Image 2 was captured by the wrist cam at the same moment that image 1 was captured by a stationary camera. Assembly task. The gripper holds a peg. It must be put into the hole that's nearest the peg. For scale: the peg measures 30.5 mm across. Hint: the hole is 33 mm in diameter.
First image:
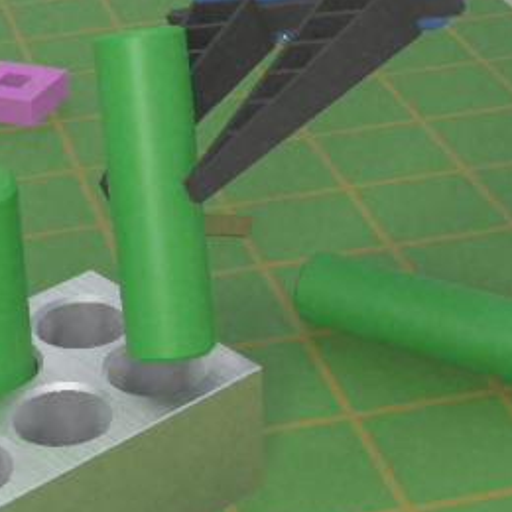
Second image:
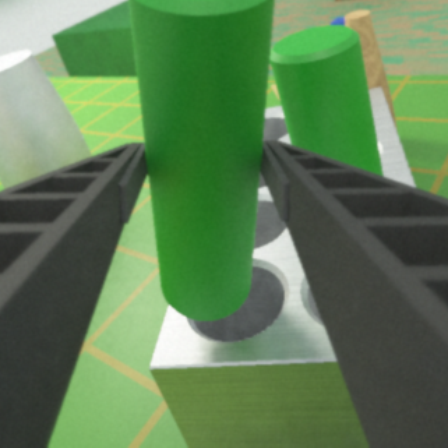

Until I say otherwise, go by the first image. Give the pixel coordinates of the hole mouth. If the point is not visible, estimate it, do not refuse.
(155, 365)
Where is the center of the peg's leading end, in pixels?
(172, 353)
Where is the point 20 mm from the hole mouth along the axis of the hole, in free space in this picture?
(153, 316)
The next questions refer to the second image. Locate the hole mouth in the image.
(236, 296)
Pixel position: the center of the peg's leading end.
(205, 281)
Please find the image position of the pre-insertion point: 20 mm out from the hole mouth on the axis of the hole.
(220, 252)
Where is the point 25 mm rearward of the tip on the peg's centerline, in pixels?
(205, 234)
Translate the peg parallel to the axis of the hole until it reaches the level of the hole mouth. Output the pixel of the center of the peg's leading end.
(212, 299)
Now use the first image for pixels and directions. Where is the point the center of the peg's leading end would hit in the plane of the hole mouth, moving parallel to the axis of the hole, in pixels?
(173, 374)
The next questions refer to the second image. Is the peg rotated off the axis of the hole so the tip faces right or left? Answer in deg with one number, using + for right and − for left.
-12
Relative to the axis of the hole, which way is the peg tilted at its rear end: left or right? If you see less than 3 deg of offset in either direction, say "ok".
Right
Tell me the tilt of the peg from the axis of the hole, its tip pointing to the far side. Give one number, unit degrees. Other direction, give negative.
17
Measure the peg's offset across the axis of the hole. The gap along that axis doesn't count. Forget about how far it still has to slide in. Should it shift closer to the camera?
Yes
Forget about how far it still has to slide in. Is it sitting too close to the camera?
No
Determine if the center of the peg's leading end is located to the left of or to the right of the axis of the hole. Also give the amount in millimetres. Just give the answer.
Left, 7.9 mm
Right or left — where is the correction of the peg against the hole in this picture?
Right
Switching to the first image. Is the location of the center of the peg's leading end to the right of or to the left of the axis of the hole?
Right
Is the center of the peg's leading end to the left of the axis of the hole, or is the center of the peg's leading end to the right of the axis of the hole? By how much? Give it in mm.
Right, 5.8 mm
